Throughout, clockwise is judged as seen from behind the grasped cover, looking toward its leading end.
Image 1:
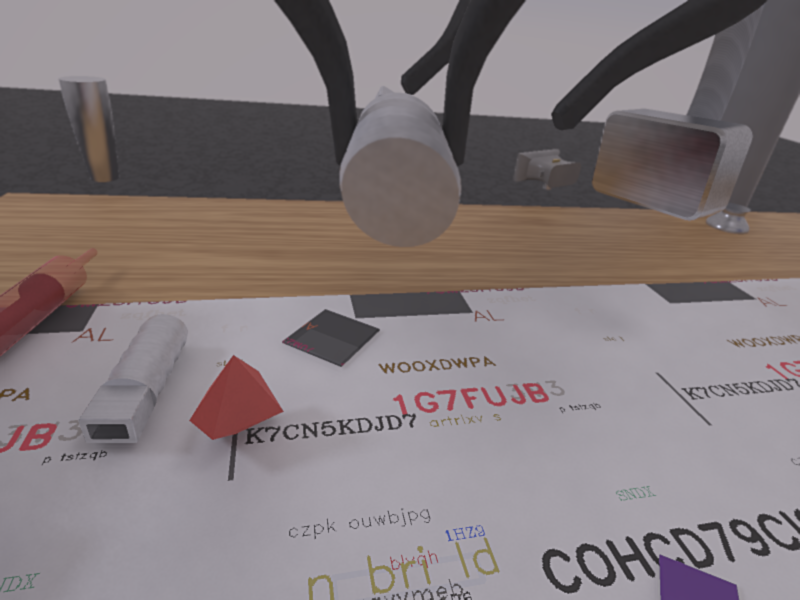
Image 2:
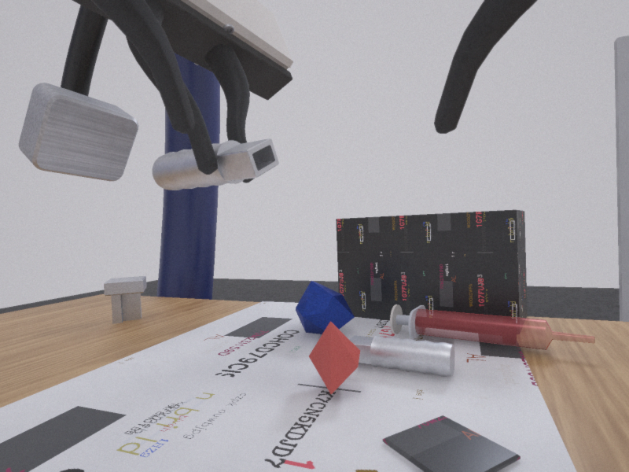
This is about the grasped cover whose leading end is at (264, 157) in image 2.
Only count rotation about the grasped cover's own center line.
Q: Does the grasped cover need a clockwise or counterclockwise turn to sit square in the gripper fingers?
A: Counterclockwise

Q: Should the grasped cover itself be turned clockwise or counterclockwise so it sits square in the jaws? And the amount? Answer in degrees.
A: 30 deg counterclockwise
